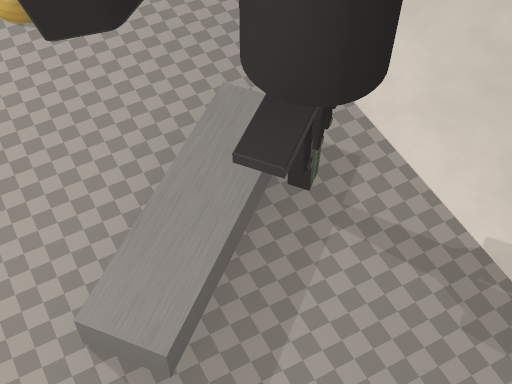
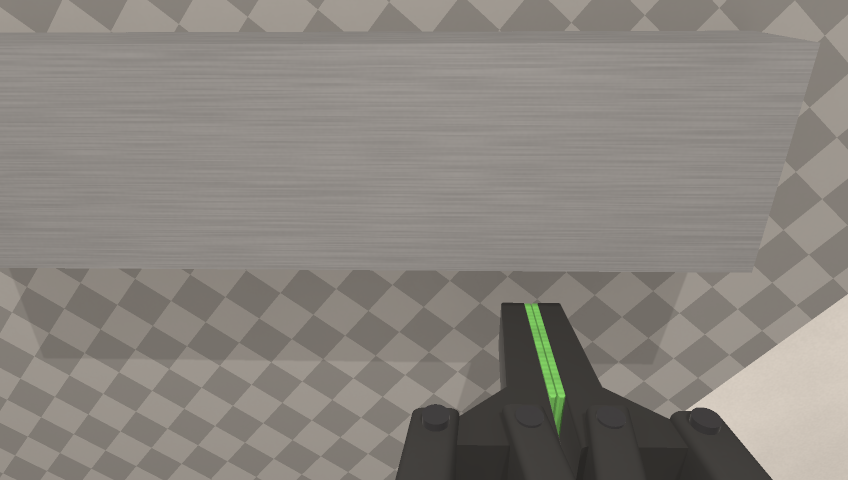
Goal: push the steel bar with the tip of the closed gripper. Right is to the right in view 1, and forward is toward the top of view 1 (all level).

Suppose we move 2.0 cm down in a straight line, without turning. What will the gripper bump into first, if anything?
The table
